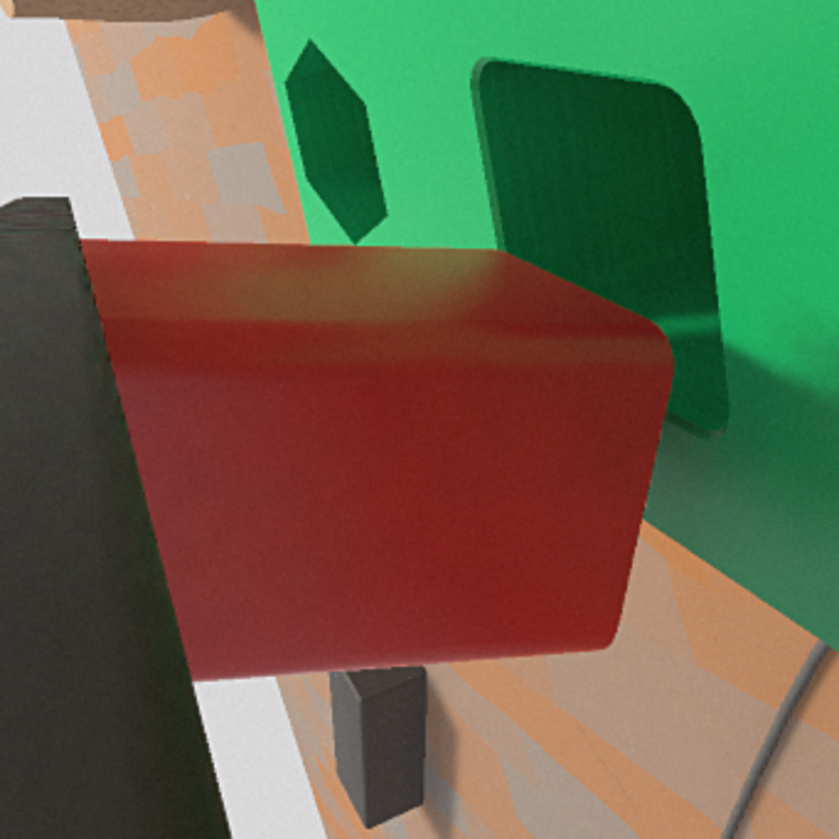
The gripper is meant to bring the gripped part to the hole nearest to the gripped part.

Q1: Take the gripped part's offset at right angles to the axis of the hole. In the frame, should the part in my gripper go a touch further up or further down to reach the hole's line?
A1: up

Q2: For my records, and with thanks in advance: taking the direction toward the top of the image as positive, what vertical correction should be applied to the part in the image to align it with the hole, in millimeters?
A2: +20.6 mm

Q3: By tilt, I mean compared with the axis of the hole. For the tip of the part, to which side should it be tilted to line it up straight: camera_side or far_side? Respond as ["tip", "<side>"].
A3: ["tip", "camera_side"]

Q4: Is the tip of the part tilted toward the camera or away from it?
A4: away

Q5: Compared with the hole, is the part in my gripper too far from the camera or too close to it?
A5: It's too far from the camera.

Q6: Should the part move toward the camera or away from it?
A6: toward

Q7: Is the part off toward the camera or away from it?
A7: away

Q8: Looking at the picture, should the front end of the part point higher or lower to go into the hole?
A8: higher
